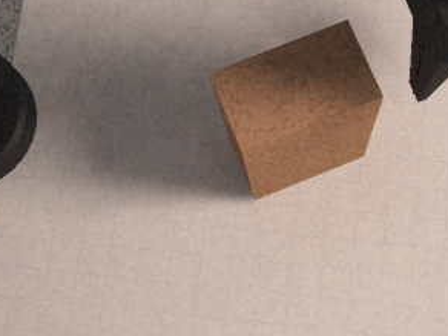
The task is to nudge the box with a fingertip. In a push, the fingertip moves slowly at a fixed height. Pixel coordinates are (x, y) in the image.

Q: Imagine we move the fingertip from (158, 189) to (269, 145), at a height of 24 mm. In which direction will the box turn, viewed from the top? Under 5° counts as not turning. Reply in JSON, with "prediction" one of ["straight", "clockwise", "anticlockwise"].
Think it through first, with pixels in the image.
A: In the image, it goes mostly right.
The center of mass is at (295, 120). Projected to the push's height, it's at (295, 135).
The push's line passes through the center of mass.
Pushing right, through the center of mass, slides it with almost no turn.
Answer: {"prediction": "straight"}
